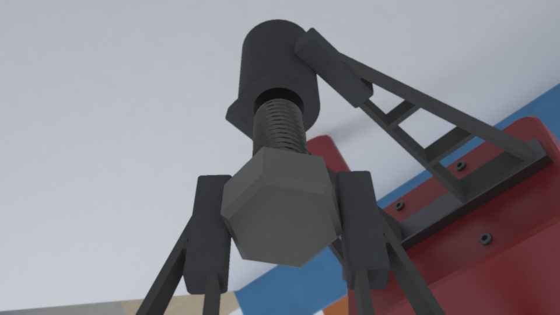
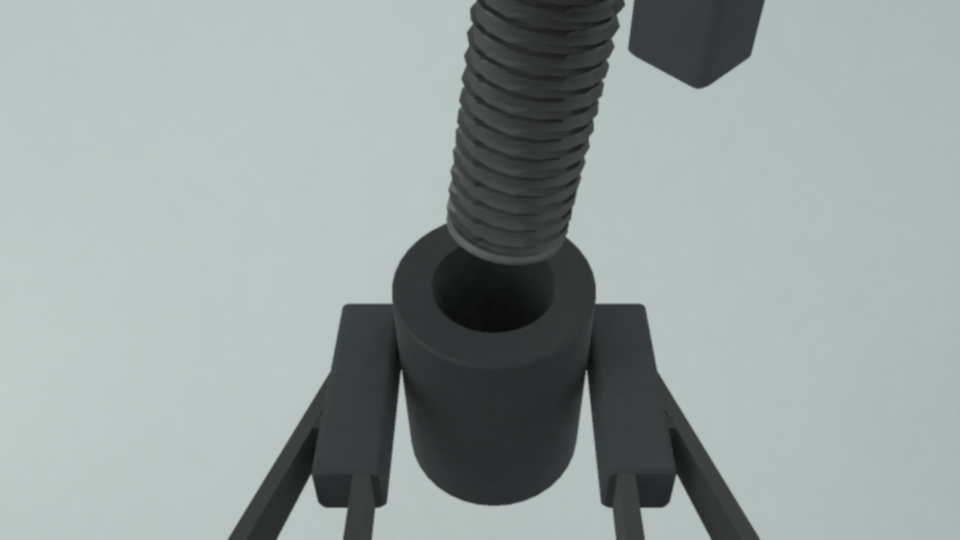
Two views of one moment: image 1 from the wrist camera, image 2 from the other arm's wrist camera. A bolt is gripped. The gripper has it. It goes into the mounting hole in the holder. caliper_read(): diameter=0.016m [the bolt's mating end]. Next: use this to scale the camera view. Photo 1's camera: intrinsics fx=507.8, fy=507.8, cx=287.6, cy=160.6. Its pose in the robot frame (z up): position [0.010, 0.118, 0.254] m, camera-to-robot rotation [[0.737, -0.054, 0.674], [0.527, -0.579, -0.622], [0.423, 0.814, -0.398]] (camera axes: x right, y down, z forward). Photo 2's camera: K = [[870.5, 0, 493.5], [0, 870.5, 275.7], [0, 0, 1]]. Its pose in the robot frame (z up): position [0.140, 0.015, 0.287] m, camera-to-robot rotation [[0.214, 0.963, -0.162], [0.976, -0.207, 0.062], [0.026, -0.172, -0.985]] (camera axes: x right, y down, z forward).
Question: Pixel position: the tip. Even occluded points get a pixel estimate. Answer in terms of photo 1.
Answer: [278, 120]
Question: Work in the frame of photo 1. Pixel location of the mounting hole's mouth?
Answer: [278, 108]
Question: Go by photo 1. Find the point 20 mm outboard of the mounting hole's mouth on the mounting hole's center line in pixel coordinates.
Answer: [279, 148]
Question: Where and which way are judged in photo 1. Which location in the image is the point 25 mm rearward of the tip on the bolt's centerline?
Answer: [280, 162]
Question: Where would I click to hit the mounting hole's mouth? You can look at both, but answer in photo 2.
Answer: [493, 283]
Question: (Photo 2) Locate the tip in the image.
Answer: [506, 227]
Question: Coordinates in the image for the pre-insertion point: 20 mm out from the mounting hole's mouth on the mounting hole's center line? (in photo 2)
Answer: [493, 171]
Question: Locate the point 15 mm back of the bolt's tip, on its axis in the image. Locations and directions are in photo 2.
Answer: [524, 127]
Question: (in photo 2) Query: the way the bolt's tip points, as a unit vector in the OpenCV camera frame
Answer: [-0.13, 0.74, 0.66]
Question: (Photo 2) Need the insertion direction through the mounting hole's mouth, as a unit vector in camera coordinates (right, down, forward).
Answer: [0.00, 0.67, 0.75]
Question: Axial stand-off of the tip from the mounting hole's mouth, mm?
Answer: 9.2 mm
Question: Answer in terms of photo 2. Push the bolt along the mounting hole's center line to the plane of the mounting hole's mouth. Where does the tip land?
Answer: [505, 275]
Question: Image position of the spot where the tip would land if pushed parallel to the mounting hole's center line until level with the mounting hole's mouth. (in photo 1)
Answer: [278, 103]
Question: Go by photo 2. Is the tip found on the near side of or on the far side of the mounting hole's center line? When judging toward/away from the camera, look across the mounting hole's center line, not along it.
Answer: far side
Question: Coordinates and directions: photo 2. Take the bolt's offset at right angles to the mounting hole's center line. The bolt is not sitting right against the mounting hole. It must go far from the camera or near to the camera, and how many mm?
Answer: Near to the camera, by 1.5 mm.
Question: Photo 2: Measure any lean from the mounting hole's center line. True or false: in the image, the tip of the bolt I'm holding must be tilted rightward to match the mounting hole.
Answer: True
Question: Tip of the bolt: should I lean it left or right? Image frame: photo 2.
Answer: Right.
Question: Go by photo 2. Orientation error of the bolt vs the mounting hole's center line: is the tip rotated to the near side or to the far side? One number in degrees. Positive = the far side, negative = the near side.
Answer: -6
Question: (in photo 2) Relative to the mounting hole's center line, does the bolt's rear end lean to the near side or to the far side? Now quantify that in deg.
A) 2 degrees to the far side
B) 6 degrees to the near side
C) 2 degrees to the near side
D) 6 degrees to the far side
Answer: D
